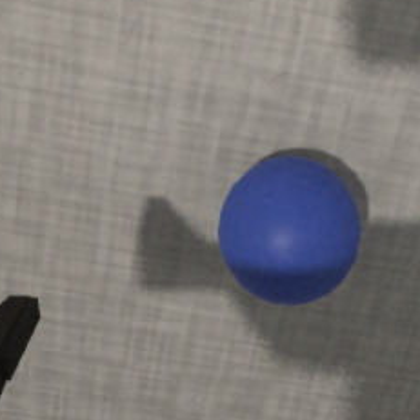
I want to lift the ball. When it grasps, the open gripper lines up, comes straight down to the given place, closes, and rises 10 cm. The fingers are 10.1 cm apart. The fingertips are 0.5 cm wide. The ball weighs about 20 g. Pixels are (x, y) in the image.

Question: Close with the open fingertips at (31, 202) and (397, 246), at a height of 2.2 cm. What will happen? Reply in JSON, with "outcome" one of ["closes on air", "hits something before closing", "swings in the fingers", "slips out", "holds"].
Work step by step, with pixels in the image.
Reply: Way in: clear.
The fingers overlap it by 1.8 cm from their tips.
Width at the pads: 3.8 cm
Once gripped, the pads press on it about 10° from head-on.
Weight: about 20 g
Center of mass: (289, 228), 0.0 cm horizontally from the middle of where it's gripped
The pads can hold that.
Answer: {"outcome": "holds"}
